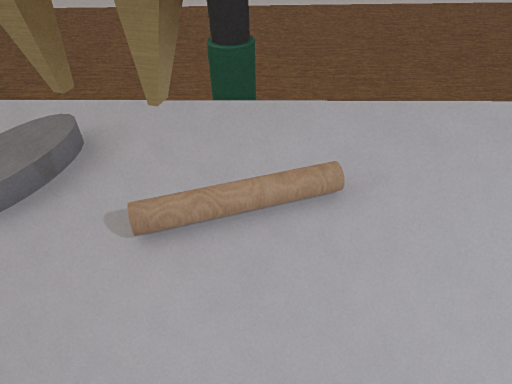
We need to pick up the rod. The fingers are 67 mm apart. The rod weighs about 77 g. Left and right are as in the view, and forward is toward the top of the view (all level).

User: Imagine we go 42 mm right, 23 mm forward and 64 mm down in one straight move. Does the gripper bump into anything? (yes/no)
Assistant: no
